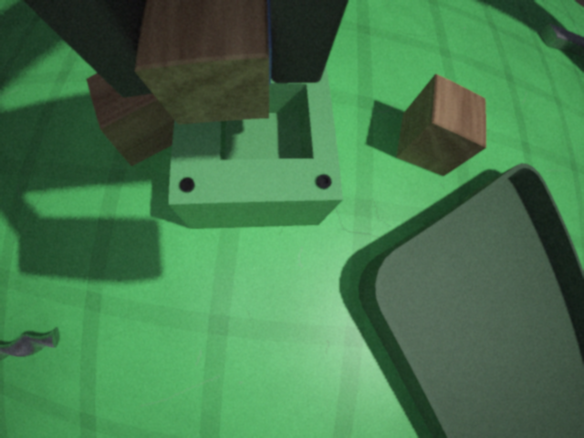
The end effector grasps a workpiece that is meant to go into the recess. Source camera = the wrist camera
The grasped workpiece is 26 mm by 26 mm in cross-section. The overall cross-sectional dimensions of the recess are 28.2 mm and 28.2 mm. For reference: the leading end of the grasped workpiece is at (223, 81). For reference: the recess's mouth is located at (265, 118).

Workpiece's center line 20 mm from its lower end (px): (213, 45)
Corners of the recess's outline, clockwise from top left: (222, 83), (306, 83), (313, 158), (219, 160)
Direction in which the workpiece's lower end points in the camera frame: [-0.07, 0.04, 1.00]
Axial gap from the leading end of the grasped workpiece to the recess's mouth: 10.6 mm
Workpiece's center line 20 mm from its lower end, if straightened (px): (219, 33)
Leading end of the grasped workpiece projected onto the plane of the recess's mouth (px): (225, 100)

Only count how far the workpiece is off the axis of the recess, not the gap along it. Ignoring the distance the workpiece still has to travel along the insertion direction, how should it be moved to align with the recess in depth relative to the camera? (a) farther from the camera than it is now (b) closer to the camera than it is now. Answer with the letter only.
b

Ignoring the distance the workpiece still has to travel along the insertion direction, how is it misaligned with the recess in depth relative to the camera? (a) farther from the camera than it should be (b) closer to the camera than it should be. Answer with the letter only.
a

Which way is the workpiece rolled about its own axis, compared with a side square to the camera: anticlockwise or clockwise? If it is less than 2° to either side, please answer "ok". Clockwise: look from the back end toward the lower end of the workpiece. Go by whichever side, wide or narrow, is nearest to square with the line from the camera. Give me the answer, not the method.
Clockwise

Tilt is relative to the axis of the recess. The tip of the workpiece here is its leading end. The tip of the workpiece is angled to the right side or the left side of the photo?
It is angled to the right side.

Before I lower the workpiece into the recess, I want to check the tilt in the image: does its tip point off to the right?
Yes

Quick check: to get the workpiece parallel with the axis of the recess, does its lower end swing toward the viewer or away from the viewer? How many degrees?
10.7° toward

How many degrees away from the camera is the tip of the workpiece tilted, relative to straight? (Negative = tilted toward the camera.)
10.7°
